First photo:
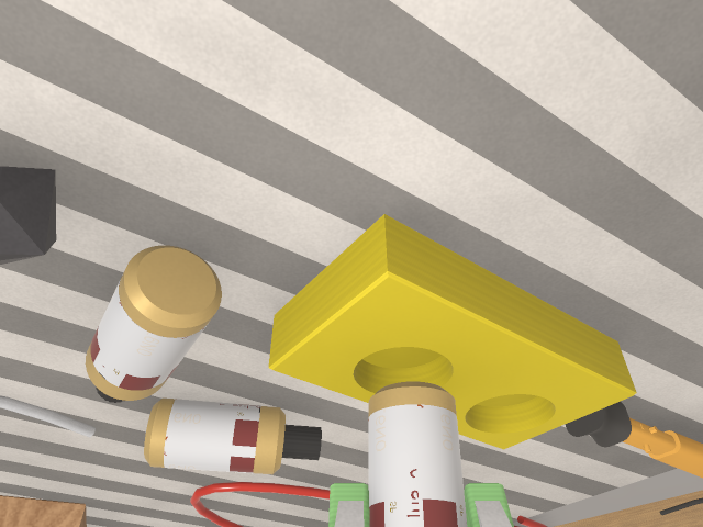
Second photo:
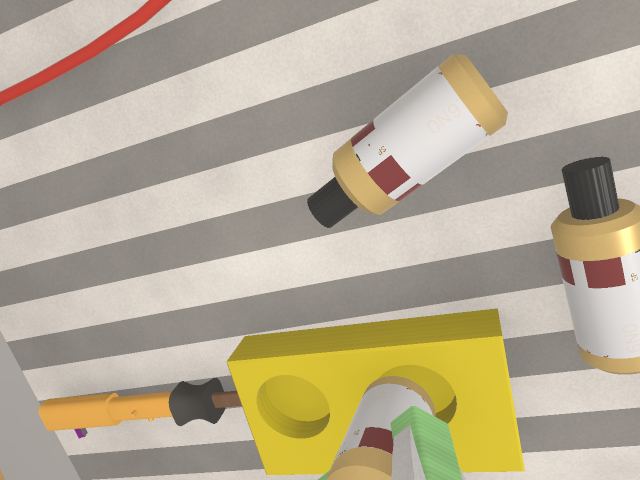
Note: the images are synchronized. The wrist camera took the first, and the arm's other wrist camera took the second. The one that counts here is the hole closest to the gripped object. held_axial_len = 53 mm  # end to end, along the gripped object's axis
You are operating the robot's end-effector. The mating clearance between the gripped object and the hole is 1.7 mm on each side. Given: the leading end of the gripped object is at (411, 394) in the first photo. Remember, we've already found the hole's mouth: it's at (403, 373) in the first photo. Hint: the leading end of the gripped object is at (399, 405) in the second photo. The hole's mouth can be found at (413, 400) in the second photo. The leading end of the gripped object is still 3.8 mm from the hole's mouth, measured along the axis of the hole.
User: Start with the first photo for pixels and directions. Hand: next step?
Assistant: Tilt the gripped object's rear end 6° towards the camera, pivoting on its leading end. Shift the gripped object 1.6 mm left and 3.6 mm towards the camera. Then push it straight in.
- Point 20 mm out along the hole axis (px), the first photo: (408, 455)
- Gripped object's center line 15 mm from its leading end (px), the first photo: (414, 458)
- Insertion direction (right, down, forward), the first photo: [0.00, -0.76, 0.65]
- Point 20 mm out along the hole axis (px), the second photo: (408, 450)
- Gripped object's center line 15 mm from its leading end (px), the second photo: (389, 437)
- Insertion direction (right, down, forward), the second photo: [0.24, -0.35, 0.91]
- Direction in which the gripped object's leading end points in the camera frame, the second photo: [0.32, -0.26, 0.91]
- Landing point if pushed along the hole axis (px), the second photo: (400, 396)
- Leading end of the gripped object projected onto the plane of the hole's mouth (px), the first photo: (410, 380)
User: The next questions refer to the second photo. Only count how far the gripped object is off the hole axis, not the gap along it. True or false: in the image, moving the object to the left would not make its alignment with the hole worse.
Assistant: False
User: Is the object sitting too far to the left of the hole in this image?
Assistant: Yes
